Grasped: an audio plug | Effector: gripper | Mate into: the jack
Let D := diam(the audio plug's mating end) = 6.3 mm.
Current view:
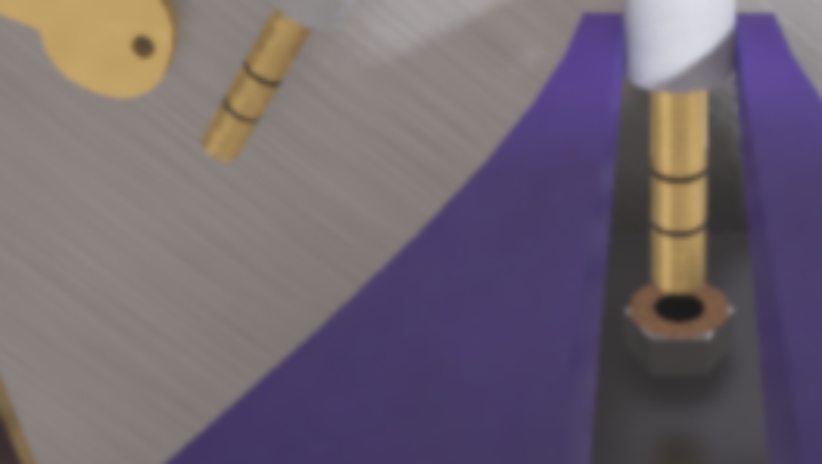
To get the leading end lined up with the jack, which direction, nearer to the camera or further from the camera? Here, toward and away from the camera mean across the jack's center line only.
further

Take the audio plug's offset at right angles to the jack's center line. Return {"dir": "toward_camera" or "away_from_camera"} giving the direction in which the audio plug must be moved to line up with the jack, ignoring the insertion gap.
{"dir": "away_from_camera"}

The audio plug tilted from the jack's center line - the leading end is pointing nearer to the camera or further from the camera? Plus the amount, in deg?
0 degrees

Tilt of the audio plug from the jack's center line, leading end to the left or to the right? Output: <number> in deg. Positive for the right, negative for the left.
0

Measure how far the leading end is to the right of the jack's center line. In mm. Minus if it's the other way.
-0.1
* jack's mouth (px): [679, 307]
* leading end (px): [678, 284]
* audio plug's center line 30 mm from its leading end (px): [678, 67]

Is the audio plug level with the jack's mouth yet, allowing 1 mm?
no
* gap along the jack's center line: 7.0 mm
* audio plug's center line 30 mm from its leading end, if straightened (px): [678, 67]
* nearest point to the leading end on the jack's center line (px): [679, 263]
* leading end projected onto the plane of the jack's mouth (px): [678, 328]
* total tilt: 0 degrees
